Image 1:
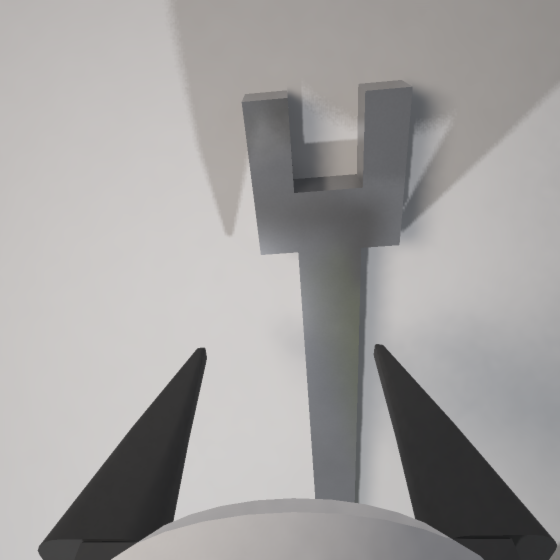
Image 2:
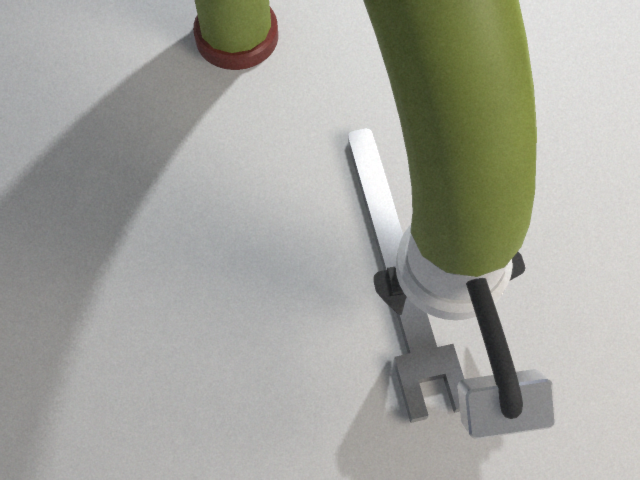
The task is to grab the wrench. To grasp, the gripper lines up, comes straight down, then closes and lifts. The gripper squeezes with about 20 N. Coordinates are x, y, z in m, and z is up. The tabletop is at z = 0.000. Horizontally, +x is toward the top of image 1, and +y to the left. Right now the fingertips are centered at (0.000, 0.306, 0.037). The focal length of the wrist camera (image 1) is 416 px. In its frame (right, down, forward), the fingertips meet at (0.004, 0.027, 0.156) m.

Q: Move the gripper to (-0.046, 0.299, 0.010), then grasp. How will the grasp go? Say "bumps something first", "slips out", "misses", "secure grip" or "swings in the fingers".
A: secure grip
